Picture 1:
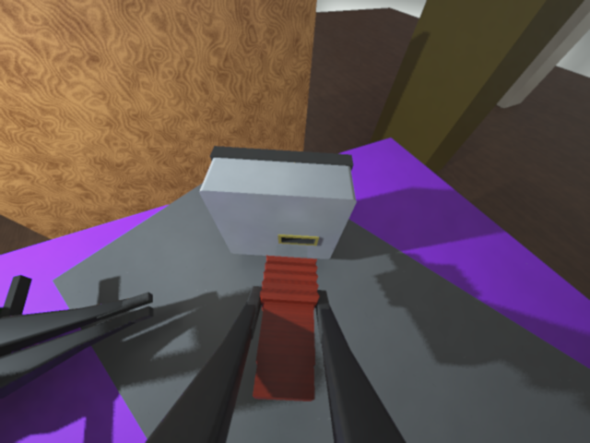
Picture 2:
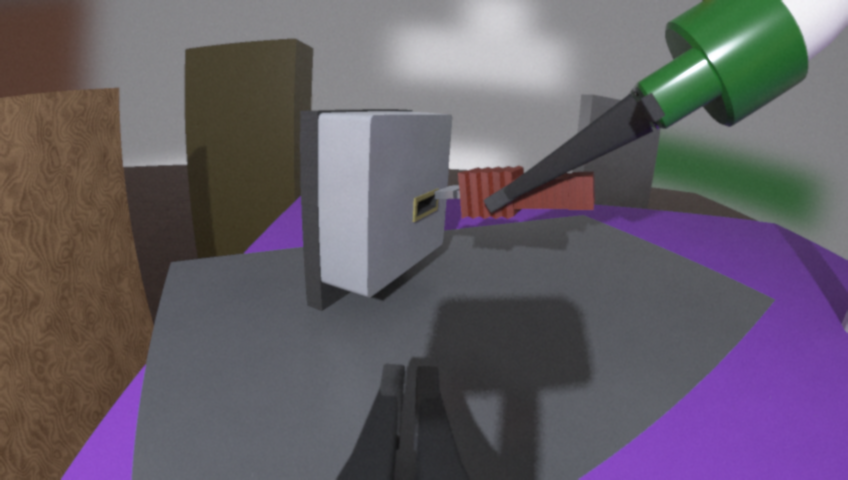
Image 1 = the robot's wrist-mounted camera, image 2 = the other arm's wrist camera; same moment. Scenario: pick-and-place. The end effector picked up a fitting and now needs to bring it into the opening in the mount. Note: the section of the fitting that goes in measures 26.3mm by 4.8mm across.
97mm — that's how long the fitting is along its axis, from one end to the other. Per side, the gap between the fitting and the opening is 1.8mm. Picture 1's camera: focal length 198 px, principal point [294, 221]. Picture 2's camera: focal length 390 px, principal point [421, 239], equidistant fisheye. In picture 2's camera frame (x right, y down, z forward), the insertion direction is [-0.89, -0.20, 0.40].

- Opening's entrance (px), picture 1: [298, 240]
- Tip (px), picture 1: [291, 247]
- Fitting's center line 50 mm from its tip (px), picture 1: [288, 306]
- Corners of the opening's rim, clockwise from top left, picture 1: [282, 237], [314, 239], [313, 243], [282, 242]
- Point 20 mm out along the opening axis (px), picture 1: [297, 260]
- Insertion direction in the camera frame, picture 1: [0.04, -0.83, 0.56]
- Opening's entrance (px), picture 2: [427, 204]
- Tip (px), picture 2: [442, 192]
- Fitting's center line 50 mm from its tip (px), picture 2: [516, 190]
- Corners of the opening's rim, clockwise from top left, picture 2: [418, 203], [436, 194], [435, 205], [417, 215]
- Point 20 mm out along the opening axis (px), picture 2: [454, 209]
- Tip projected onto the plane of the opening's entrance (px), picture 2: [424, 189]
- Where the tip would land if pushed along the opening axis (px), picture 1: [292, 234]
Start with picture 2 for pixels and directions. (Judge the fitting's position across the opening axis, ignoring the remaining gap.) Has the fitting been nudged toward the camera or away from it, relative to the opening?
Toward it
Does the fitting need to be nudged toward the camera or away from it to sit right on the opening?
Away from it
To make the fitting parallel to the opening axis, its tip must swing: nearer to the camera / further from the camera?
Nearer
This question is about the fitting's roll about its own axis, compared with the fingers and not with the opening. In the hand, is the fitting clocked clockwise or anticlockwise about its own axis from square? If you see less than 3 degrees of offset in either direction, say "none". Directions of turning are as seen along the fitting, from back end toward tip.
none
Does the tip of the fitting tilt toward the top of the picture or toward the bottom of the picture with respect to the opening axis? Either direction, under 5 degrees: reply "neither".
Down
